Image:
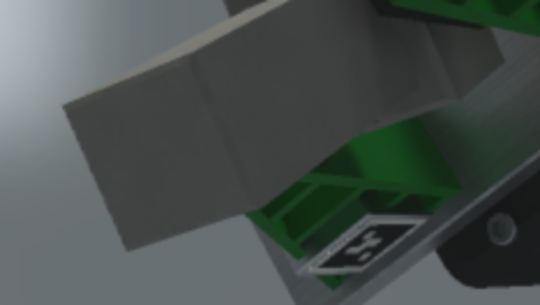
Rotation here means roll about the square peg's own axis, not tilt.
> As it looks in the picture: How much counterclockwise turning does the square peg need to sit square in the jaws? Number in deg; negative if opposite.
19
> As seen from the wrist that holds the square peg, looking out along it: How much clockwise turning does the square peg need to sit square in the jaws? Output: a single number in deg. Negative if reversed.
19
